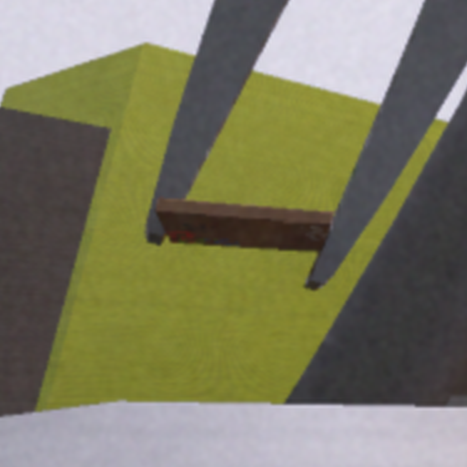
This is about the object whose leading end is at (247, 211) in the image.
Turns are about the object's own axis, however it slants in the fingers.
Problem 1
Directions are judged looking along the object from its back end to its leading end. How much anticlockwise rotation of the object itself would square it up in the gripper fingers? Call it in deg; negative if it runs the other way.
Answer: +13
